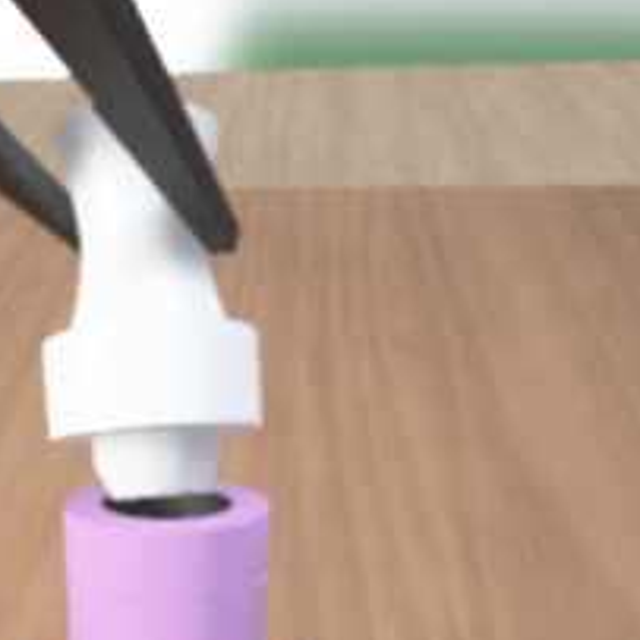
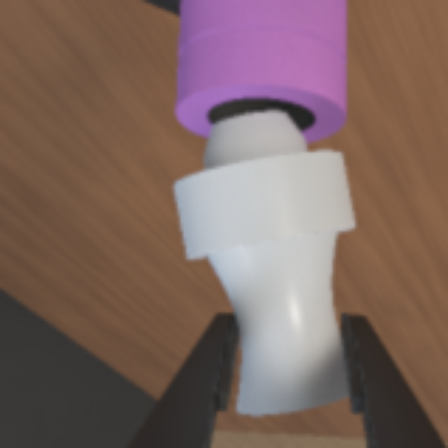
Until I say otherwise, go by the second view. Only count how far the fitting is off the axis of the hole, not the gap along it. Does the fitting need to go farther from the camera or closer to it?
Farther from the camera, by 5.3 mm.
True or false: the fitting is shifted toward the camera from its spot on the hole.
True
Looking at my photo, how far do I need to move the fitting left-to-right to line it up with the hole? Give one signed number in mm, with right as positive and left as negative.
+2.7 mm
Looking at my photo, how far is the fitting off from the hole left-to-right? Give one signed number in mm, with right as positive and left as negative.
-2.7 mm
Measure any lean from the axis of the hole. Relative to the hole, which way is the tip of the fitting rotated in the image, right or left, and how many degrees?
Left, 12.1 degrees
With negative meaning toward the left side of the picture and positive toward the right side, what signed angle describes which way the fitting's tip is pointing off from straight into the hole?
-12.1°
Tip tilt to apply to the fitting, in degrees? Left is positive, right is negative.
-12.1°
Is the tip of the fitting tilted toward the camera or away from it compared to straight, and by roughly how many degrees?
Toward the camera, 9.4°
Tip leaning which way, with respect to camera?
Toward the camera.
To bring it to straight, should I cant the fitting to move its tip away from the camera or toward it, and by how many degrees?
Tip away from the camera, 9.4°
